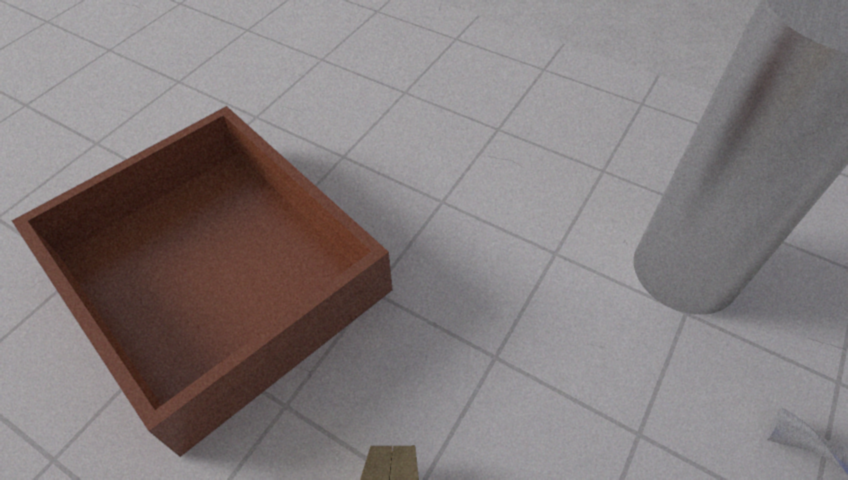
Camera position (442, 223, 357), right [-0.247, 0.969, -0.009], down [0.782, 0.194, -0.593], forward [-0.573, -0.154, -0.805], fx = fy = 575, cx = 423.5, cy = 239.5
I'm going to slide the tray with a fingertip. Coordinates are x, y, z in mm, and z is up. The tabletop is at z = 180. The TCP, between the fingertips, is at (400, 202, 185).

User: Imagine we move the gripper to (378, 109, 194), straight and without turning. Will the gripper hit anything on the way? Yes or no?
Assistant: Yes

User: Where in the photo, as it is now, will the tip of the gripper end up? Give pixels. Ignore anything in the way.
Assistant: (133, 316)

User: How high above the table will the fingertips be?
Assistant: 14 mm

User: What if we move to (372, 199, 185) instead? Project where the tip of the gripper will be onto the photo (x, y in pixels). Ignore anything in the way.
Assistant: (410, 375)
